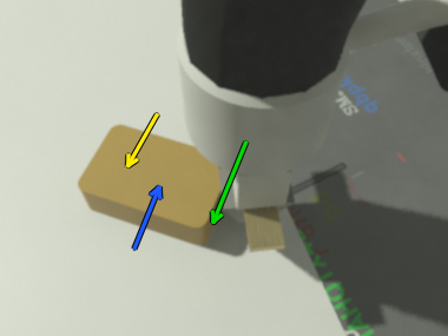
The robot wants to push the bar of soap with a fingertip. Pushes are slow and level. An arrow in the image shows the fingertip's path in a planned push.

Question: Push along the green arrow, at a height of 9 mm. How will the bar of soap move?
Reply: It slides, and turns clockwise by about 40° (seen from above).
